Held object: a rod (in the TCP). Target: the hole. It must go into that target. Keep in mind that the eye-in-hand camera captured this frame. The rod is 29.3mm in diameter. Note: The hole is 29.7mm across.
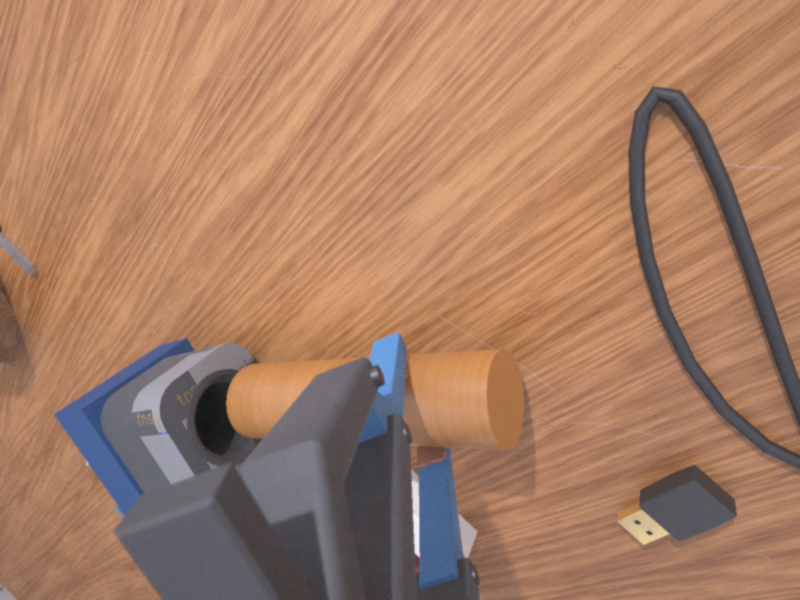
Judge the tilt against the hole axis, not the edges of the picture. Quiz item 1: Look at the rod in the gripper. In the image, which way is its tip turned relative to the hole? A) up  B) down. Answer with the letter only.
A
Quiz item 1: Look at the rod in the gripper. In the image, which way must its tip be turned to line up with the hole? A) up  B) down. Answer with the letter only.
B
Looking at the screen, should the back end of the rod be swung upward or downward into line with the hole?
upward
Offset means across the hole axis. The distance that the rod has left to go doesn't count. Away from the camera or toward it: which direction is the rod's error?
Away from the camera.
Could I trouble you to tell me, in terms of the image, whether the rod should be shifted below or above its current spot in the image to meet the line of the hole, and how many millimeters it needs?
Below, 5.0 mm
